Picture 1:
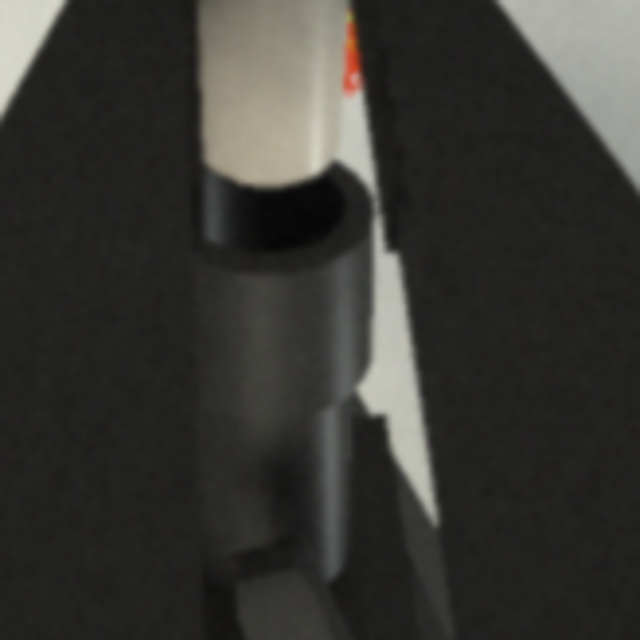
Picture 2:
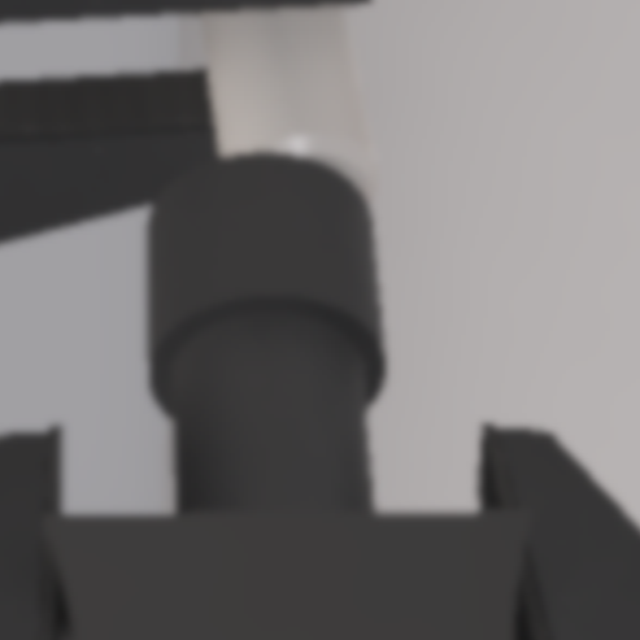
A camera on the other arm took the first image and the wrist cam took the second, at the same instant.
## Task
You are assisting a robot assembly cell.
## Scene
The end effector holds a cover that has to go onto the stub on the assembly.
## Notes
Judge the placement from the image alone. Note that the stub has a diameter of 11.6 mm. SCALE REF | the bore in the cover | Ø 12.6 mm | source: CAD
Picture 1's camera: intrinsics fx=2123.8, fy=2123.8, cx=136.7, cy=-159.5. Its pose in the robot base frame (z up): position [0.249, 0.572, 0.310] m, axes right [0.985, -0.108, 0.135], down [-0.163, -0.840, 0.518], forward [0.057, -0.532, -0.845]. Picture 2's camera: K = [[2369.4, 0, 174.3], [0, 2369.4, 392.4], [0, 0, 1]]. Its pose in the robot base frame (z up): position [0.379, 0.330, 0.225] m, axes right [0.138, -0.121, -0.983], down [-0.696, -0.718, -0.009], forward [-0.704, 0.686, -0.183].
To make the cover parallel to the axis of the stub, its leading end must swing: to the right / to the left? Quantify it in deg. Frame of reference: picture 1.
Right, 2°
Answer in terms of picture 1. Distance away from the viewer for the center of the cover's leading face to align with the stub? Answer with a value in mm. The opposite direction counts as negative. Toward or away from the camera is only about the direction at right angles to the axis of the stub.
3.8
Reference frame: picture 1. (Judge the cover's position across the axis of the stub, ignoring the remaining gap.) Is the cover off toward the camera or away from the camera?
toward the camera
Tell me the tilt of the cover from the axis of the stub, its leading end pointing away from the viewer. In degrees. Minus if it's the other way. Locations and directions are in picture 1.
5
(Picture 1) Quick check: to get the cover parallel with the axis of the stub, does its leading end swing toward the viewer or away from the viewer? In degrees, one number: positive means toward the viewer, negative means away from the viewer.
5
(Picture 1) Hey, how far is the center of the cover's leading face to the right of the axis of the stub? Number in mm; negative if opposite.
0.2
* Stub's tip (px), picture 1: (265, 145)
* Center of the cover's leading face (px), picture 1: (265, 203)
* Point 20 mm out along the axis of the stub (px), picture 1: (258, 332)
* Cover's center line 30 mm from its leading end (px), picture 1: (268, 495)
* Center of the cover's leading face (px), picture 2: (259, 229)
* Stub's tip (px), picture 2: (305, 198)
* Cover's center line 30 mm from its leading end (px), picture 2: (277, 556)
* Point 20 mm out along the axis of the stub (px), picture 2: (342, 408)
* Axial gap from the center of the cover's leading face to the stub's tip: 2.7 mm
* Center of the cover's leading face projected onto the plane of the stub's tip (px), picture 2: (255, 202)
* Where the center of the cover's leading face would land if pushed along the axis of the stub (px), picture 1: (266, 177)
